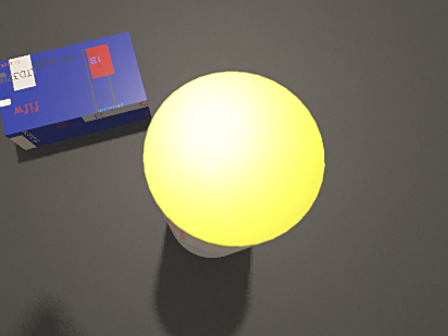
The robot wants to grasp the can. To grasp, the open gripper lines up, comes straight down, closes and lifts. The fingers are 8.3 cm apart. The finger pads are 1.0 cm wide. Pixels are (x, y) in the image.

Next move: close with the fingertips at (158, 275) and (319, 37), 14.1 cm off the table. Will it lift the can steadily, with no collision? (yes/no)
no
